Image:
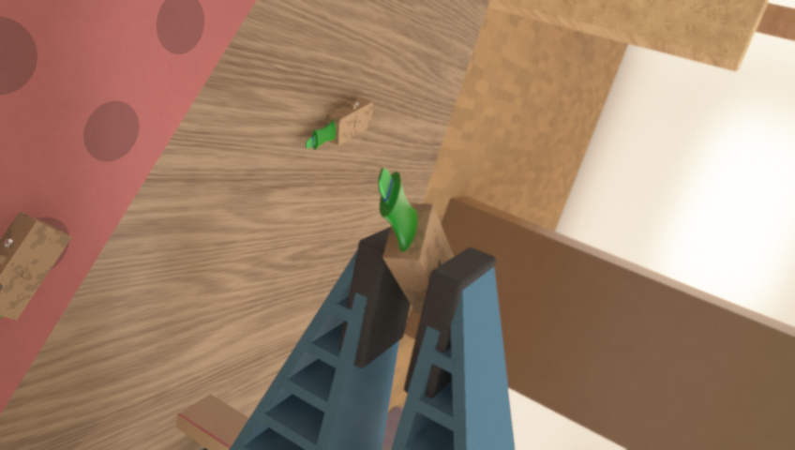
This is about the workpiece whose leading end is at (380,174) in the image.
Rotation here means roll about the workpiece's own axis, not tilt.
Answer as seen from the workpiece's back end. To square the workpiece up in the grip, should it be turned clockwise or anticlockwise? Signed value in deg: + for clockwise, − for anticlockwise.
-17
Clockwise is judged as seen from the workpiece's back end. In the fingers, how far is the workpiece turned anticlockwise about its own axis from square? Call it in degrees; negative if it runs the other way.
-17
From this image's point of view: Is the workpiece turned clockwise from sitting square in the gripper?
no
